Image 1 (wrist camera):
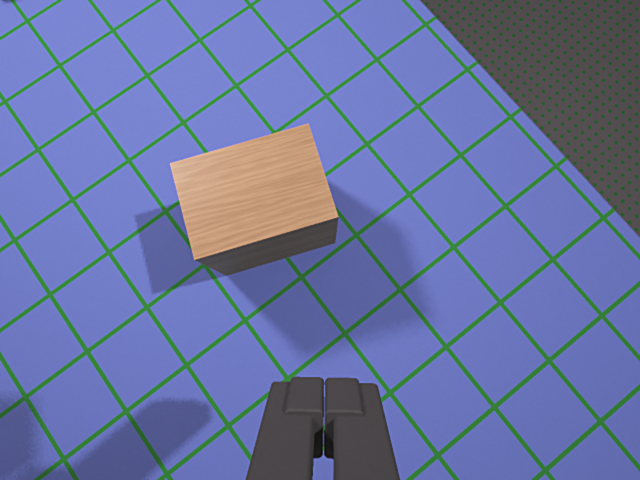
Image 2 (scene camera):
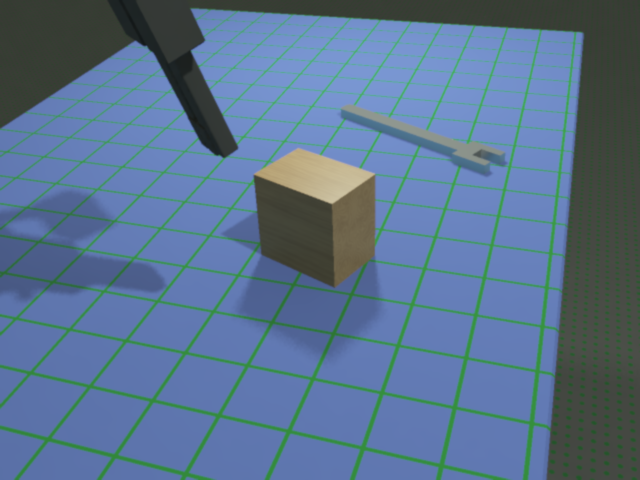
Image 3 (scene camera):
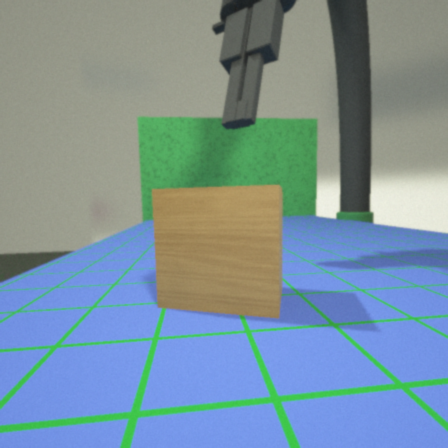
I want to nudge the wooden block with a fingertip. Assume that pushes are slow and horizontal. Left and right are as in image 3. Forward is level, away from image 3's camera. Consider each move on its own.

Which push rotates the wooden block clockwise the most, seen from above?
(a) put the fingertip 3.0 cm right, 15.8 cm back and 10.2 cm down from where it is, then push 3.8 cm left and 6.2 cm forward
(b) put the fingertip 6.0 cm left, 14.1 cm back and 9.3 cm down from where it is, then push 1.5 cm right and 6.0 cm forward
(b)

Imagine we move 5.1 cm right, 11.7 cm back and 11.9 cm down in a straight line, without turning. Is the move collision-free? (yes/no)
no

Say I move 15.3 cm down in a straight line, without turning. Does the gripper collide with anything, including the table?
Yes
